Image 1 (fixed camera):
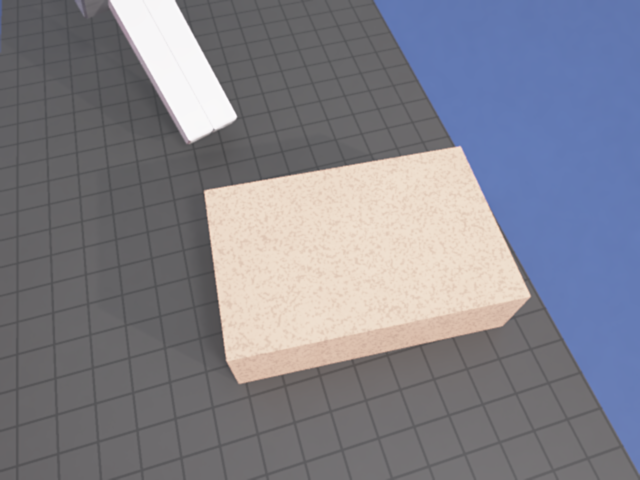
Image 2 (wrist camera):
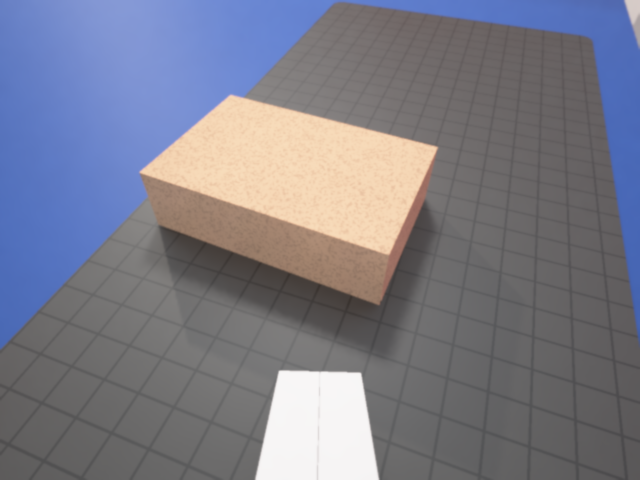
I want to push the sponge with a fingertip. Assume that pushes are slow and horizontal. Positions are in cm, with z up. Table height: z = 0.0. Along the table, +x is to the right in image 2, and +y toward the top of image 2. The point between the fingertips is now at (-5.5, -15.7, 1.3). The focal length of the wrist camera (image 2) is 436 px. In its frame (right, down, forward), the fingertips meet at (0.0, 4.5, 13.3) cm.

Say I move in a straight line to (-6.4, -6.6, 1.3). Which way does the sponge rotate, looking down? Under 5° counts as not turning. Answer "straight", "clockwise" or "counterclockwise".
counterclockwise
